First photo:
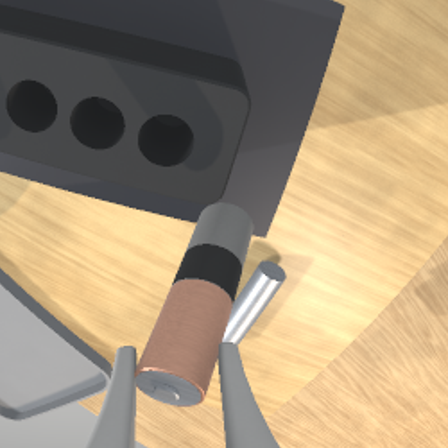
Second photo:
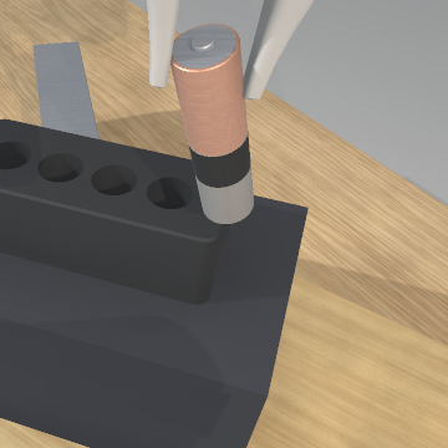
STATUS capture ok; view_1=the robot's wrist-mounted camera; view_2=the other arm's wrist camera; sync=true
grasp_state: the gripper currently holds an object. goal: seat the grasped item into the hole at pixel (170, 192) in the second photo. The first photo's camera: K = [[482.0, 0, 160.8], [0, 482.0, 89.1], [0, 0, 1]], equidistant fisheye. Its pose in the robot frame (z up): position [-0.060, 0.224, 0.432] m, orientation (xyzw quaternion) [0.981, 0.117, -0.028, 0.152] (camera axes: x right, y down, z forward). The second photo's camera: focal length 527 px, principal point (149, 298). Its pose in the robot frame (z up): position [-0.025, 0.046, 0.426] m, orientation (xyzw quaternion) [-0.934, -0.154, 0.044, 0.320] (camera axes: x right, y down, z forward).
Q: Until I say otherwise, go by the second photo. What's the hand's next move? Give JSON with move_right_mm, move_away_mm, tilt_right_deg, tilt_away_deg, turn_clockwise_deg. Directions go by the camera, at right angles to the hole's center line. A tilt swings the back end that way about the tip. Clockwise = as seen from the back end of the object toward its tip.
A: {"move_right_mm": -17.4, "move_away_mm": 16.7, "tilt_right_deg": 13, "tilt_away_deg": 10, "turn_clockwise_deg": 0}
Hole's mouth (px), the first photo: (165, 141)
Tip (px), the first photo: (226, 223)
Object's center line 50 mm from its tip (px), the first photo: (167, 390)
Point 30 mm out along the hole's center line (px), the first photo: (154, 196)
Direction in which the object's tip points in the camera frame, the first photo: [0.31, -0.43, 0.85]
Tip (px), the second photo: (228, 204)
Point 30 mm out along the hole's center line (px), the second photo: (175, 108)
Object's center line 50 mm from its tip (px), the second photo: (203, 45)
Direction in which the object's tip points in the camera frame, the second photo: [0.22, 0.48, 0.85]
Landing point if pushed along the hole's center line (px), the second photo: (222, 235)
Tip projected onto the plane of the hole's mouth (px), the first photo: (225, 199)

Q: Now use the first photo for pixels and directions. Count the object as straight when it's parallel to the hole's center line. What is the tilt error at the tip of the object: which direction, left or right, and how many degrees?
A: Right, 13°
